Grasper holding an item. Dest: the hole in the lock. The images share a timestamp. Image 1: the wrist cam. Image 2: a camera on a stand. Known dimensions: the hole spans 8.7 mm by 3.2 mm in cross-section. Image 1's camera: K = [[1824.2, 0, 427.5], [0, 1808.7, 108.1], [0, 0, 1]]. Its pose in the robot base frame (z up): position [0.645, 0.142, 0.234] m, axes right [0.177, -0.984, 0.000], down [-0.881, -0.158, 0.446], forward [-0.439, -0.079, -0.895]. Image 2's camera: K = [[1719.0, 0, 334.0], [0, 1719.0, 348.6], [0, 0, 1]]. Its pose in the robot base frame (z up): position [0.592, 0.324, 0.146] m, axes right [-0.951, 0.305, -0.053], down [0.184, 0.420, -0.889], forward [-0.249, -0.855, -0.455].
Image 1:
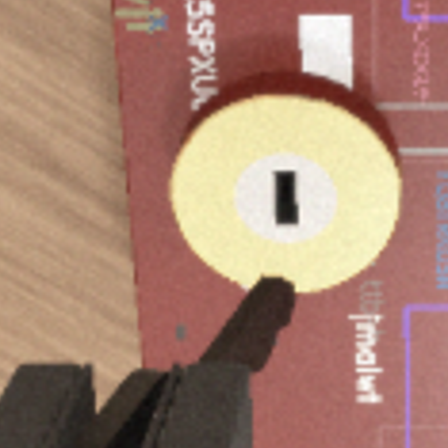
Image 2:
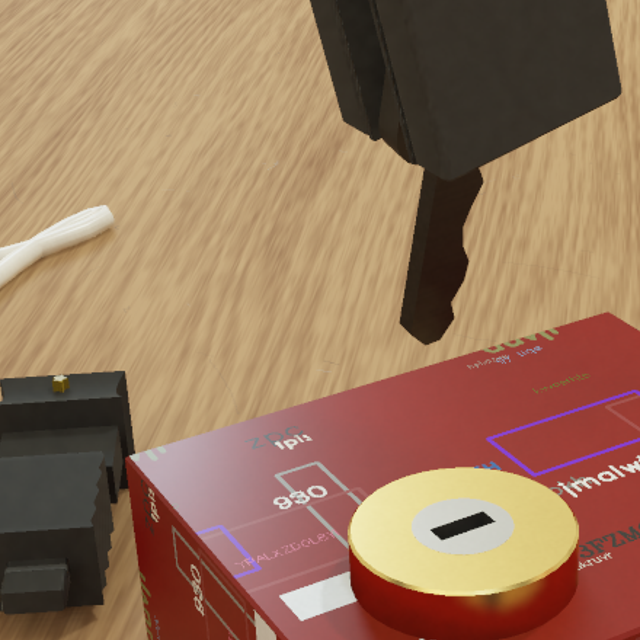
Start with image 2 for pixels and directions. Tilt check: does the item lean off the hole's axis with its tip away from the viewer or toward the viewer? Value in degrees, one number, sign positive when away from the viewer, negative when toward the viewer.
15
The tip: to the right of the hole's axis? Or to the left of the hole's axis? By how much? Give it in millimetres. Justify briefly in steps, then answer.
Tip at (427, 336), hole at (462, 526)
Gap along the axis ≈ 29.0 mm
Pushed straight in, it lands at (433, 526)
Its miss has a component of 29.5 px to the left
Scale that way ≈ 7.33 px/mm
Offset = 29.5 / 7.33 = 4.0 mm
So: Left, 4.0 mm
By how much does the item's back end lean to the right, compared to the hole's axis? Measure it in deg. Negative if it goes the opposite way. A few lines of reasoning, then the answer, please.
Tip at (427, 336)
20 mm back along its center line: (448, 214)
If it were straight, that would be at (422, 192)
The difference has a component of 25.6 px to the right
At about 8.18 px/mm, that's 25.6 / 8.18 = 3.1 mm
Its back end leans asin(3.1 / 20) = 9° that way, so its tip points to the left
So: 9
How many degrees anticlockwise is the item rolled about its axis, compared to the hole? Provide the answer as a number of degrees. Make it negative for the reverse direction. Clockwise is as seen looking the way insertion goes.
6
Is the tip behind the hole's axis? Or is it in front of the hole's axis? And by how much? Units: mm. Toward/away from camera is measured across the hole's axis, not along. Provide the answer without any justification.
Behind, 0.1 mm
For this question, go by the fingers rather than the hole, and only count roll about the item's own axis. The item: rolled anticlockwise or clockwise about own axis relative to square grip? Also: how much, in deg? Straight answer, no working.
Anticlockwise, 6°
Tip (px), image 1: (285, 290)
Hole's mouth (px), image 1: (285, 198)
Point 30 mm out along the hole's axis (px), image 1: (268, 318)
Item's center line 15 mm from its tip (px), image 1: (237, 357)
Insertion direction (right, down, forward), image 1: [0.00, -0.45, 0.90]
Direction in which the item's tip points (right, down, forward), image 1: [0.30, -0.43, 0.85]
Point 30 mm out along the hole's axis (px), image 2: (458, 329)
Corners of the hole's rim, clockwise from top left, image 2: (429, 529), (483, 511), (495, 522), (441, 541)
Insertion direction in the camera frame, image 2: [0.05, 0.89, 0.45]
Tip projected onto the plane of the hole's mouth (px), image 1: (300, 176)
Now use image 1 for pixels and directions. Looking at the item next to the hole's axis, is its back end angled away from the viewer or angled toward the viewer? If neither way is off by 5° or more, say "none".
none
